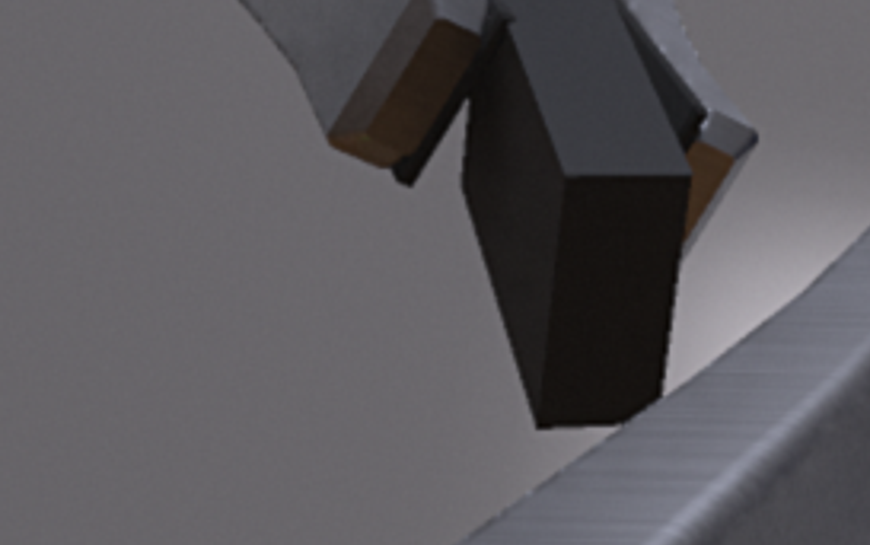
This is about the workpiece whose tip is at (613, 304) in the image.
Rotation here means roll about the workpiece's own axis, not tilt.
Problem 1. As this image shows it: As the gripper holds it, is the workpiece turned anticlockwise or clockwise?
Anticlockwise
